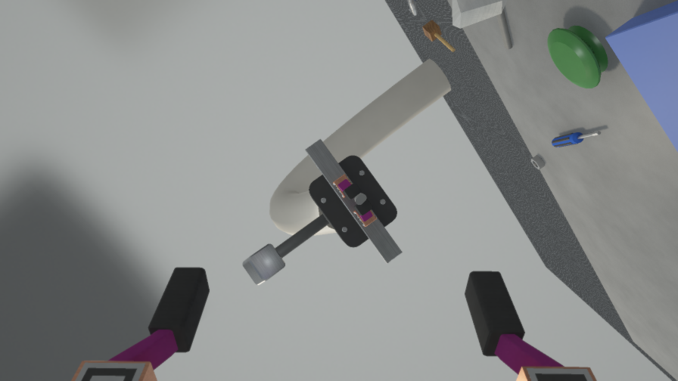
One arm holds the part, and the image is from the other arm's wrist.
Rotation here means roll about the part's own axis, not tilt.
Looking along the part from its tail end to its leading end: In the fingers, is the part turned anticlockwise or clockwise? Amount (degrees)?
10° clockwise
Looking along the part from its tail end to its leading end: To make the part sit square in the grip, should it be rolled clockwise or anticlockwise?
anticlockwise
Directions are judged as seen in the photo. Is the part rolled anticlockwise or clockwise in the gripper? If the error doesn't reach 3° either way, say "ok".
anticlockwise
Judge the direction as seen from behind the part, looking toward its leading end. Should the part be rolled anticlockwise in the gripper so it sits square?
yes
